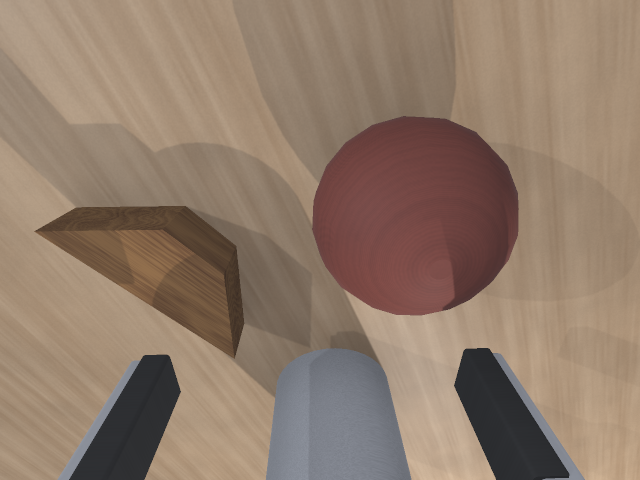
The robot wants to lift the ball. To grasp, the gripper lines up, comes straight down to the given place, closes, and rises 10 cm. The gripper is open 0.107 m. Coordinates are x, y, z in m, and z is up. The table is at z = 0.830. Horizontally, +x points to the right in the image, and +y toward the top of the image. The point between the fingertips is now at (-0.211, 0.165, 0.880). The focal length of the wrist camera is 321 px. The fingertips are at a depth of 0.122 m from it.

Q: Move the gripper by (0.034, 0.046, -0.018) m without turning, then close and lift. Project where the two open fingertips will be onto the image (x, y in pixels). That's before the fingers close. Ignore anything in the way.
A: (261, 242) and (554, 238)

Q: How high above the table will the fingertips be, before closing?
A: 0.032 m

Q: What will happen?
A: It's held firmly, and lifts cleanly.
